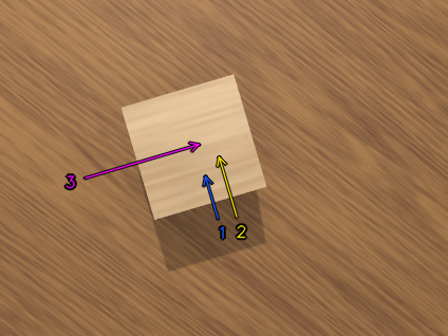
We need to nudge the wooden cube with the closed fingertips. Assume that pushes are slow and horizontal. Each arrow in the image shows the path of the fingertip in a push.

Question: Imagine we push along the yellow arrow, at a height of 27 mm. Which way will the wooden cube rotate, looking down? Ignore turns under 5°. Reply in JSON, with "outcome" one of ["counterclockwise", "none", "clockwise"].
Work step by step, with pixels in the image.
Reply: The push goes from (236, 217) to (219, 157).
In the image, it goes mostly up.
The center of mass is at (195, 144).
The push's line passes right of the center of mass.
Pushing up, right of the center of mass, turns it counterclockwise.
Answer: {"outcome": "counterclockwise"}
